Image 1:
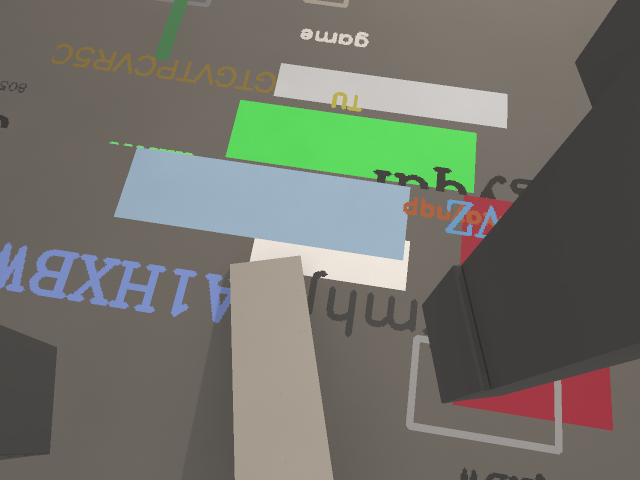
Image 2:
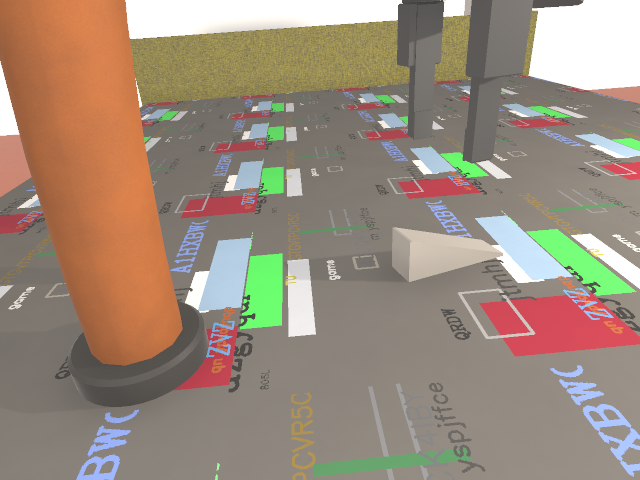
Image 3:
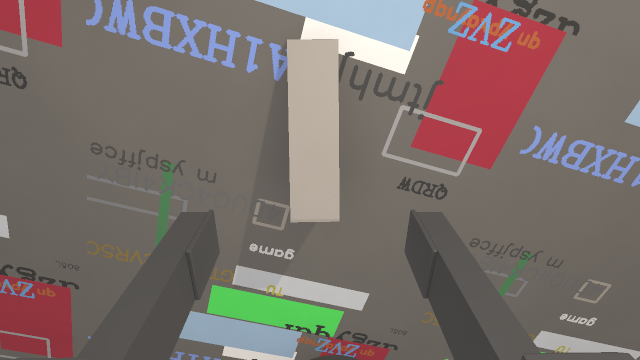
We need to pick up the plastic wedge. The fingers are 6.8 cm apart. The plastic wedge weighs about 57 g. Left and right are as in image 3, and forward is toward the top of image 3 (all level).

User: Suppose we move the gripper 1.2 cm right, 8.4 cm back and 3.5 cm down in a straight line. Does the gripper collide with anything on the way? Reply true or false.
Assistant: false
